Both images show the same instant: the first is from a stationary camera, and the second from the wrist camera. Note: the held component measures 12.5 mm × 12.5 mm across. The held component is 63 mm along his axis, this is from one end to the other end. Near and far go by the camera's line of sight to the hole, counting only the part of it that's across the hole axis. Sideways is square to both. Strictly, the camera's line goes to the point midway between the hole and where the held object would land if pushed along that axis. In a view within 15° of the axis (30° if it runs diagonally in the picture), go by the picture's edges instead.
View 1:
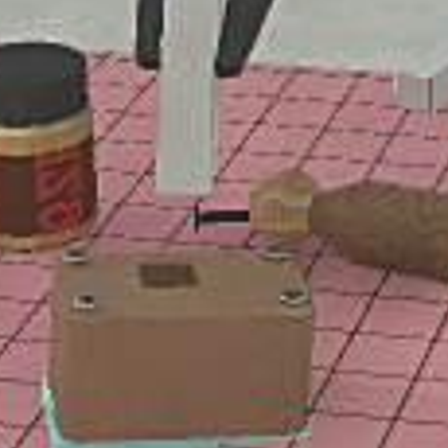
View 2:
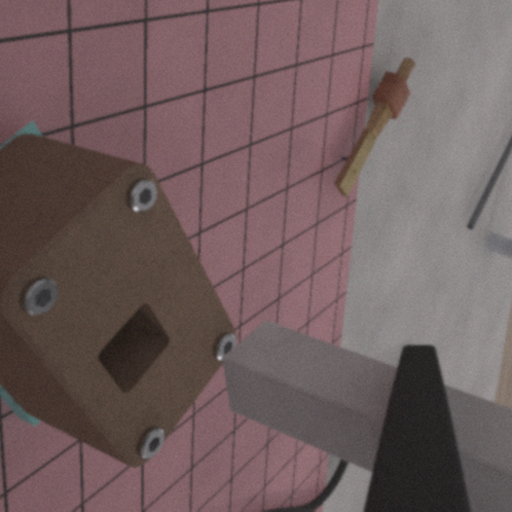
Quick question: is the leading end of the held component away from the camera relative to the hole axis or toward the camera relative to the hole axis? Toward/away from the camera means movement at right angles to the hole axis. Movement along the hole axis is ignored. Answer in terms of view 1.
toward

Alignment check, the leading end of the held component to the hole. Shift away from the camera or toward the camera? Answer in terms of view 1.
away

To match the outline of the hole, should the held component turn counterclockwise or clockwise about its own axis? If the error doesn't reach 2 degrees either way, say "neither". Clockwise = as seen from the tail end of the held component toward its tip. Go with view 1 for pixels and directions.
counterclockwise

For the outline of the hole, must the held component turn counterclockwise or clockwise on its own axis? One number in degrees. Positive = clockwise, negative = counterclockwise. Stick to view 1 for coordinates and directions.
-18

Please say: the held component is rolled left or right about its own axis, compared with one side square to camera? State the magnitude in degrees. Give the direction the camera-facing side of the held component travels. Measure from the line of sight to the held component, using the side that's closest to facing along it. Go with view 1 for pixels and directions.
Can't tell exactly from this view: somewhere between 38 degrees left and 4 degrees left. A closer look or another angle would help.
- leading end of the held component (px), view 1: (185, 185)
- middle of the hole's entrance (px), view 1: (168, 274)
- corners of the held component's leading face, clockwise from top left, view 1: (166, 173), (212, 178), (204, 196), (157, 191)
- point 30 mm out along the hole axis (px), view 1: (174, 158)
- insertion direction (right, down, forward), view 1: [-0.08, 0.95, 0.31]
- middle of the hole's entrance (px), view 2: (135, 348)
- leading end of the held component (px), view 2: (246, 363)
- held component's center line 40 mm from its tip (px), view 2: (440, 440)
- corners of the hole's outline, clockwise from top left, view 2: (146, 299), (171, 341), (125, 396), (95, 356)
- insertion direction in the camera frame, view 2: [-0.88, -0.19, 0.43]
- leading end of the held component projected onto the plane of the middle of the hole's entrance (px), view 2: (146, 324)
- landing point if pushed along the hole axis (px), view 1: (180, 282)
